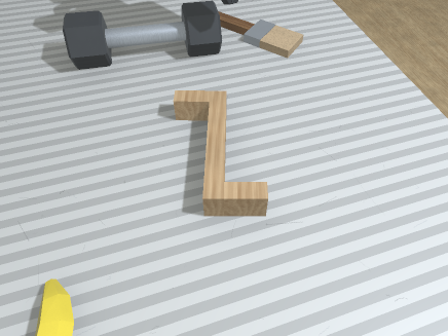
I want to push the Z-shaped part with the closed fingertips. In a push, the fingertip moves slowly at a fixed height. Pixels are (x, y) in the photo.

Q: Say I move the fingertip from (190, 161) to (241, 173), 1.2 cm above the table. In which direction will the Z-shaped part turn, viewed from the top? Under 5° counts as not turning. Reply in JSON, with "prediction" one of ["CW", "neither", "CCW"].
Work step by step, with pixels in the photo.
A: In the photo, it goes mostly right.
The center of mass is at (216, 147).
The push's line passes below the center of mass.
Pushing right, below the center of mass, turns it counterclockwise.
Answer: {"prediction": "CCW"}
